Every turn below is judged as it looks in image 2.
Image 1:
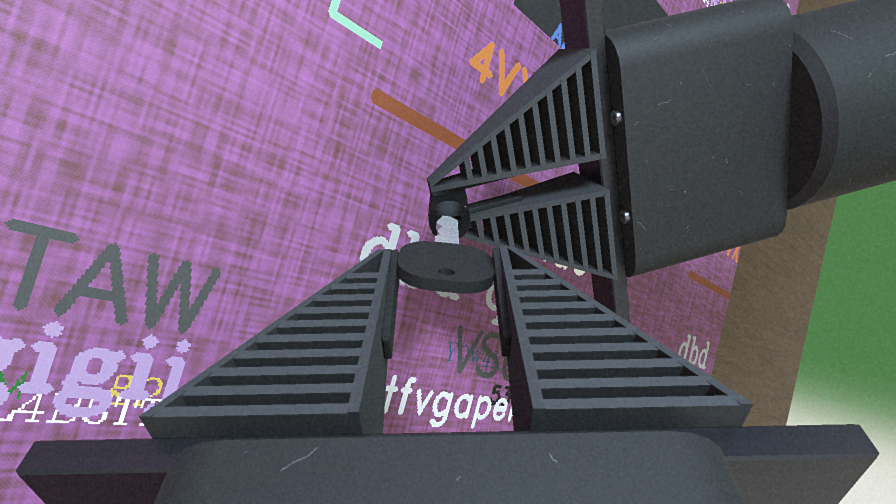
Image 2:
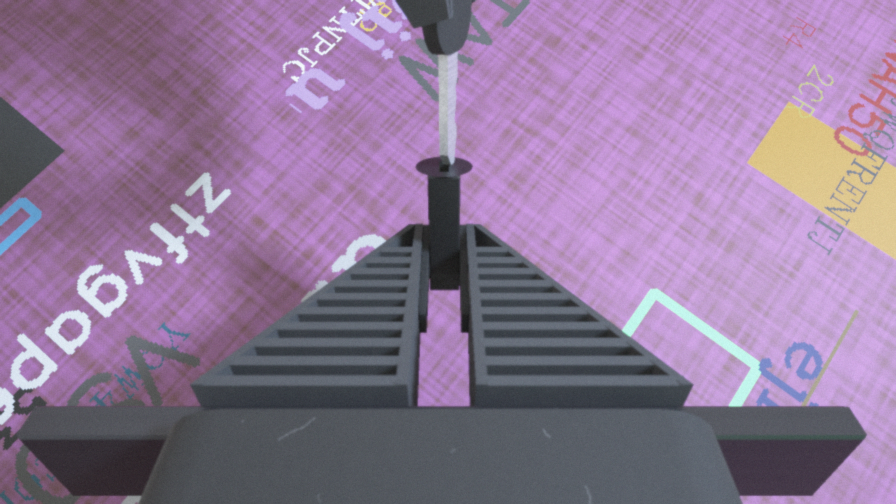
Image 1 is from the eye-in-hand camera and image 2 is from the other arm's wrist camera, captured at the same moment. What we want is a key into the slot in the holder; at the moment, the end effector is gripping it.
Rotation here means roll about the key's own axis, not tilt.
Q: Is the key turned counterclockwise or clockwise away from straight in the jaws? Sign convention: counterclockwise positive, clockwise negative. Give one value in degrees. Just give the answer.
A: -7
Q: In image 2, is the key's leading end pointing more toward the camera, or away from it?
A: Away
